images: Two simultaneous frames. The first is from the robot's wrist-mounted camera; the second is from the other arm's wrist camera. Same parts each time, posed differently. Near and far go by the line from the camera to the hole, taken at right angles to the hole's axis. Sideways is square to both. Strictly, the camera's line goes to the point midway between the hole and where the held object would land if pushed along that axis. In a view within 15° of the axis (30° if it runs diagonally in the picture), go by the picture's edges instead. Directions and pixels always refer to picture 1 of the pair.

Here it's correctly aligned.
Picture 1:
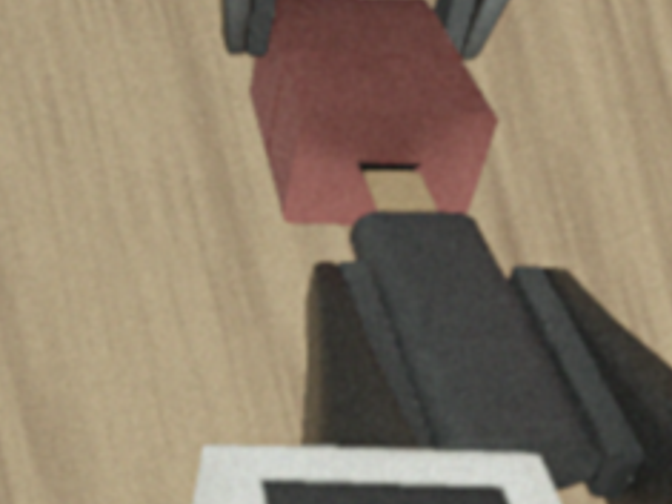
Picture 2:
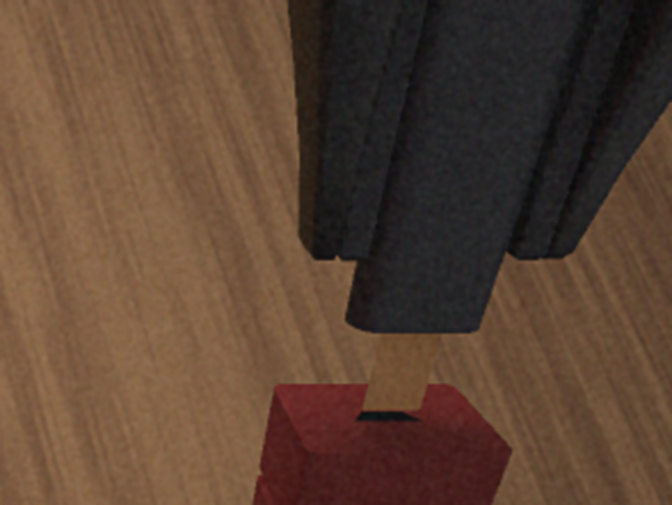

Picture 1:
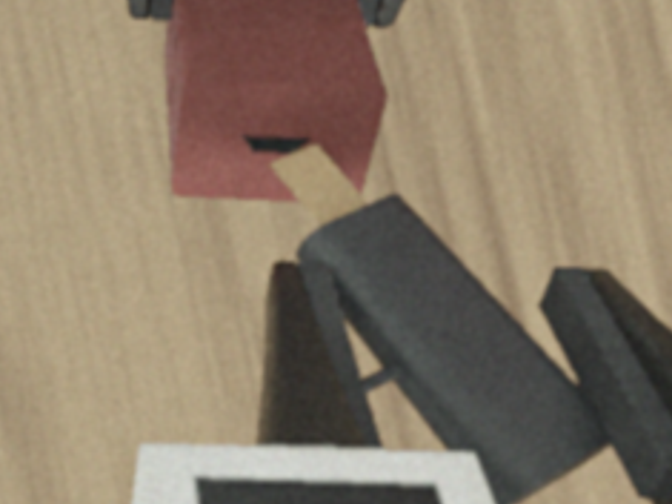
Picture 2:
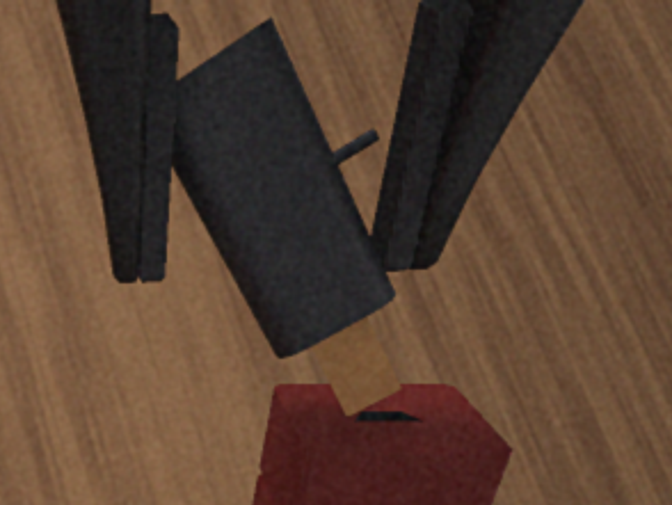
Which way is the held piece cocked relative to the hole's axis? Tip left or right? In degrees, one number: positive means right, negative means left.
-26
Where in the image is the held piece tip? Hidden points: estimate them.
[291, 158]

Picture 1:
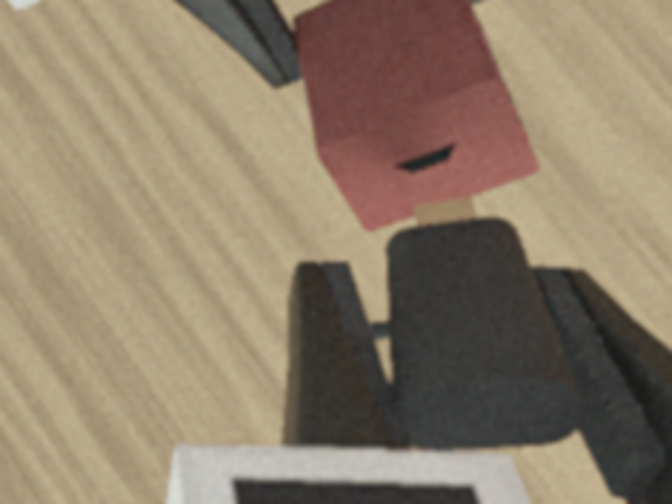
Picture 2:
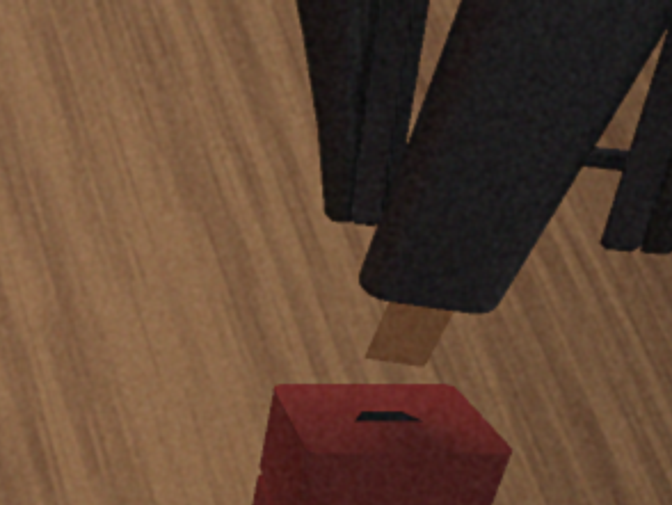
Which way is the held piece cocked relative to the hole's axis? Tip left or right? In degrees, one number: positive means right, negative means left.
2
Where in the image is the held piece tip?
[443, 207]
